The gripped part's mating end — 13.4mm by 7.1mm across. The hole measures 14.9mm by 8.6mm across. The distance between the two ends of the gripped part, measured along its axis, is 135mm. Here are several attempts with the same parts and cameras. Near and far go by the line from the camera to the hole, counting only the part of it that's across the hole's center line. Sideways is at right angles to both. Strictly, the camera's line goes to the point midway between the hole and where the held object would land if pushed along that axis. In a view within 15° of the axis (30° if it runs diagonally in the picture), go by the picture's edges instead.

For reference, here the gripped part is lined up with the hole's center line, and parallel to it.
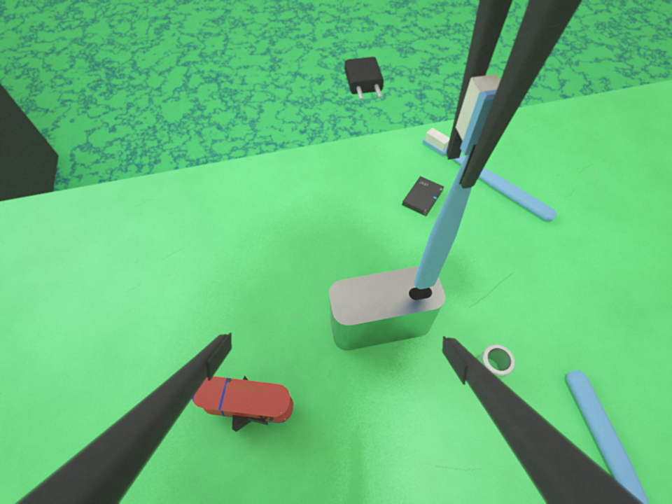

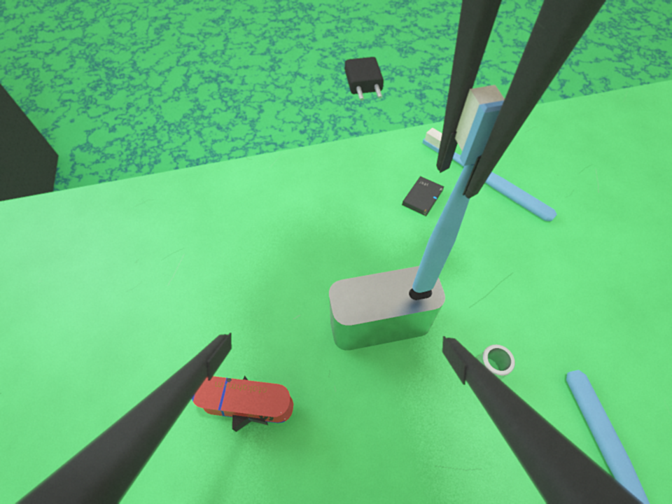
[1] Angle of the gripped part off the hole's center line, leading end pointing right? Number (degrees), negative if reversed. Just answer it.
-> -1
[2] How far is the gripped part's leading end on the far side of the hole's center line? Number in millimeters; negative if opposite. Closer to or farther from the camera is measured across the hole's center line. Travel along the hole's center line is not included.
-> -1.7
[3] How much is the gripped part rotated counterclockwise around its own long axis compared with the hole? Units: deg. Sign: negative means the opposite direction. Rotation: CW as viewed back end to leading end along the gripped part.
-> 2
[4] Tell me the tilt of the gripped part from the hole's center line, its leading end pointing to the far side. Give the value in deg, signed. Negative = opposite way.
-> 1
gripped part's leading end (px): [422, 288]

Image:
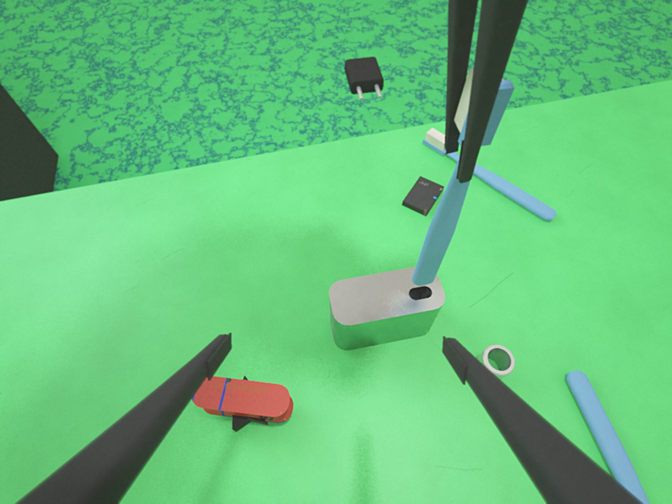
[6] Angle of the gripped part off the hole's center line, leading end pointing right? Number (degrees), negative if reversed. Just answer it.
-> 0
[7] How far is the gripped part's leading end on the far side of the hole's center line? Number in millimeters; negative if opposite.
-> 0.2
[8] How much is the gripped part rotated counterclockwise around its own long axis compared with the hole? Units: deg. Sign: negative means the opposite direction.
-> -2
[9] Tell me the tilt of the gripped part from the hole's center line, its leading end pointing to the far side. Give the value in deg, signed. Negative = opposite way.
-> 0
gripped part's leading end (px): [421, 282]

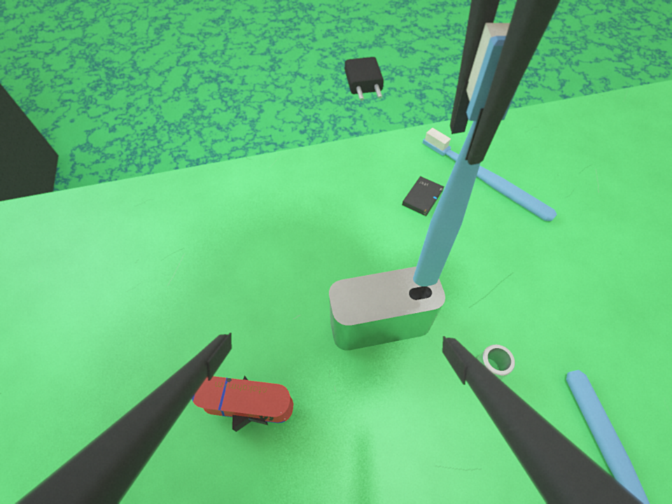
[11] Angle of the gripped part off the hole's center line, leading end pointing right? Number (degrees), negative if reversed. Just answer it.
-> 1
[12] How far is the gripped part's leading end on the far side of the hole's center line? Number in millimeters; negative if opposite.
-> -10.5
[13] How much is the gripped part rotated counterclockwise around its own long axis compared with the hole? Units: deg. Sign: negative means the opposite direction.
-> -11
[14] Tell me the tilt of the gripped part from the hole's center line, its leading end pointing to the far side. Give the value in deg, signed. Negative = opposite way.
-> -1
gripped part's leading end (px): [424, 282]
